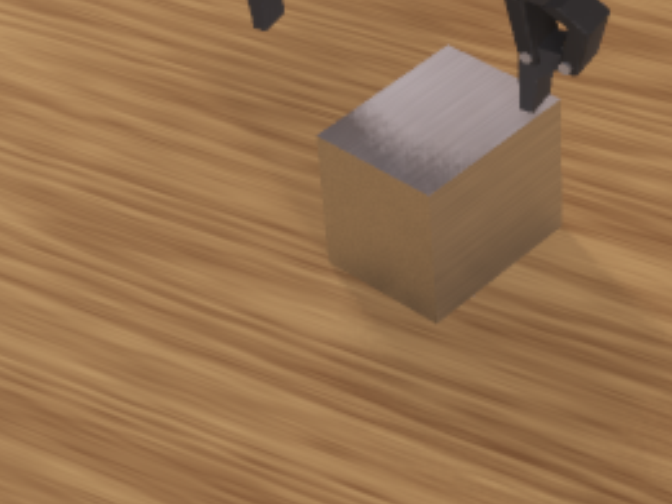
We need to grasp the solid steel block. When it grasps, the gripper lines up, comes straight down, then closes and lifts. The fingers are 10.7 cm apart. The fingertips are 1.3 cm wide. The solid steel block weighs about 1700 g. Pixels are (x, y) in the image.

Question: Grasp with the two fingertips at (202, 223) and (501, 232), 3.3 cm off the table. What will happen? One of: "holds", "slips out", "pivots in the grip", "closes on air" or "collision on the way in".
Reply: slips out
